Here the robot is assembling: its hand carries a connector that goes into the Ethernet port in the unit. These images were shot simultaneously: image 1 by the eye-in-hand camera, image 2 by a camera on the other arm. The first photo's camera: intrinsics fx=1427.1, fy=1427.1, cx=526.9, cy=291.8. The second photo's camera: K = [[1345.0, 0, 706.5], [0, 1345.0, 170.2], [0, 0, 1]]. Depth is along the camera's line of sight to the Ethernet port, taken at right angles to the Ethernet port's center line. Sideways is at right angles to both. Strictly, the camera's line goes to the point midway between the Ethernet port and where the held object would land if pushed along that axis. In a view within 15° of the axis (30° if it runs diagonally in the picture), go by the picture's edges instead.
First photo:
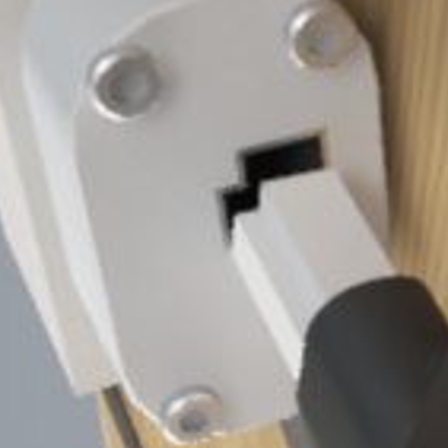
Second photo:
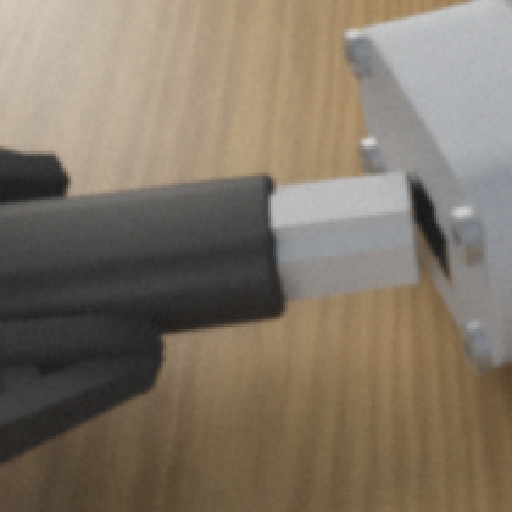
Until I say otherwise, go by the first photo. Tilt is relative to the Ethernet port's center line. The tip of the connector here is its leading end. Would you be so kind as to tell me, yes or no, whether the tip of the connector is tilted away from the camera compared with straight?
No
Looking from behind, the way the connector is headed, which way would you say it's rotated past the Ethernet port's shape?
Clockwise.
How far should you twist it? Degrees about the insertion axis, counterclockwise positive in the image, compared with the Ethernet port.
+6
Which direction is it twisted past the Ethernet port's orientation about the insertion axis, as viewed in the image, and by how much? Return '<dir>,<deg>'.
clockwise,6
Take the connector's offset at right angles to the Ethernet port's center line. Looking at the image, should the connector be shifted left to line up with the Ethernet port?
No
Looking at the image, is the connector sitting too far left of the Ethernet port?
Yes
